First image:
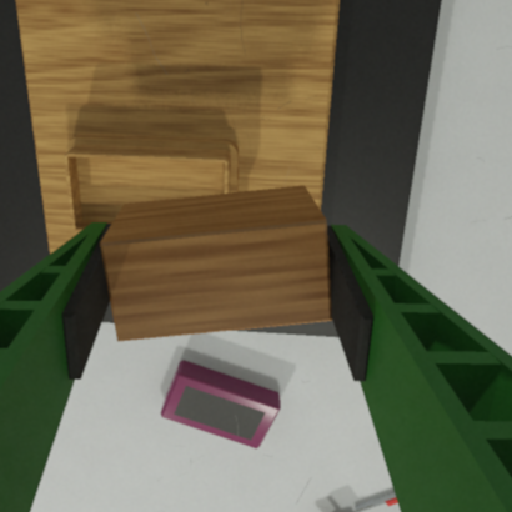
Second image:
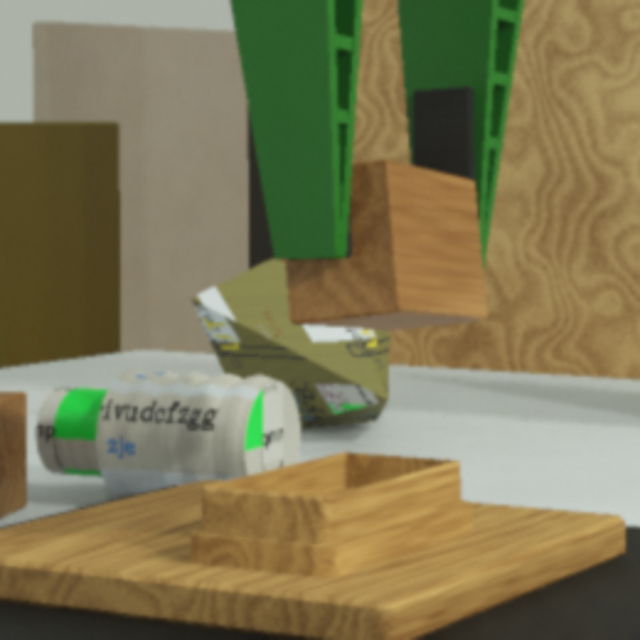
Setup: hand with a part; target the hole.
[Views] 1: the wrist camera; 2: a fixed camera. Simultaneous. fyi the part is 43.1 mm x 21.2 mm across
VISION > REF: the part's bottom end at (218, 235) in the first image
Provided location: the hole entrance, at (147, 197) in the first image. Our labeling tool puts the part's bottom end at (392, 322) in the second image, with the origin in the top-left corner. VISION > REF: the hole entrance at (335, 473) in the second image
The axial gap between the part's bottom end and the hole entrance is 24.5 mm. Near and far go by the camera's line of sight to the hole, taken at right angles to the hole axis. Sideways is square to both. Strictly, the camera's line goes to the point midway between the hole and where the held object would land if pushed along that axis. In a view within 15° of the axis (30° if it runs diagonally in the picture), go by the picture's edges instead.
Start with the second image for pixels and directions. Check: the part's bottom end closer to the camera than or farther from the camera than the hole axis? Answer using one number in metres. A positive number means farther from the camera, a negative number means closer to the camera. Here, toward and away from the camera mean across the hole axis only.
0.0209
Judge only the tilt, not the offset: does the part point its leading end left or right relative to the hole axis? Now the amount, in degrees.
right, 4°
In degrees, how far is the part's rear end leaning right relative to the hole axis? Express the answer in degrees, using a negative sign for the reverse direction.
-4
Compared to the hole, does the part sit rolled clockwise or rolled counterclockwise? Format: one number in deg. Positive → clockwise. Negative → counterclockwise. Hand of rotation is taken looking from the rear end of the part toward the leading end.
-7
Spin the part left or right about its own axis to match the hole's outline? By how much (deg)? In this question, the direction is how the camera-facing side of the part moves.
left, 7°
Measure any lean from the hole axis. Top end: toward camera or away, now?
away
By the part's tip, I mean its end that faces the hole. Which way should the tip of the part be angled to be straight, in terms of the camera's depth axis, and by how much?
Away from the camera, 9°
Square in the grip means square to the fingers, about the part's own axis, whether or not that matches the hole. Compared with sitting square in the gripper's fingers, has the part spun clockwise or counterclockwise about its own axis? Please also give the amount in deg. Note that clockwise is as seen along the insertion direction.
counterclockwise, 7°
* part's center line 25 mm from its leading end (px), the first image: (218, 278)
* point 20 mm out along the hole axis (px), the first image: (129, 228)
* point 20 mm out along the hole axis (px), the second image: (334, 358)
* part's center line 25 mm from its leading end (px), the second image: (381, 188)
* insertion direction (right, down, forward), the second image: [0.01, 1.00, -0.04]
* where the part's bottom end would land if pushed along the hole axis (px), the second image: (394, 455)
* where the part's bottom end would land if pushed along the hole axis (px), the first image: (227, 195)
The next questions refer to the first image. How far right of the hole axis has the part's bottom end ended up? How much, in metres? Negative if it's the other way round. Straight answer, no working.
0.0214
